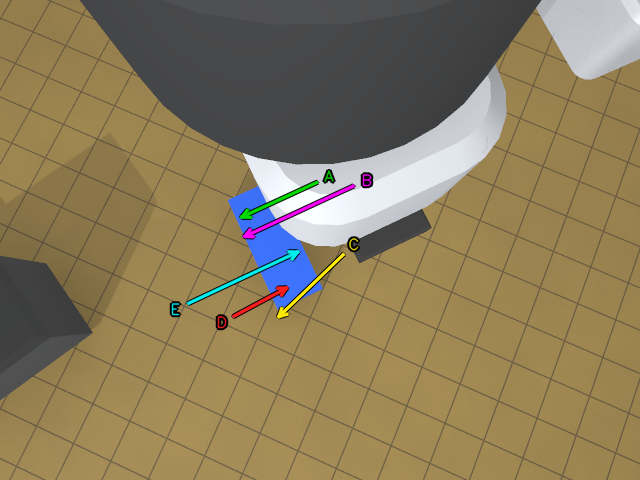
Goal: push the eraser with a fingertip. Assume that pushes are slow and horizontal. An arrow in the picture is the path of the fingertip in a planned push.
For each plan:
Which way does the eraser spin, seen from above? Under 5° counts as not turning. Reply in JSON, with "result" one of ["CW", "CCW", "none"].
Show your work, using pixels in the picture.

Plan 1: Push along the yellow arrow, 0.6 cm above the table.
Center of mass: (275, 245)
Path: (343, 254) to (278, 316)
Looking along the push, its line passes 2.7 cm left of the center of mass.
Pushing on the left turns it clockwise.
Answer: {"result": "CW"}
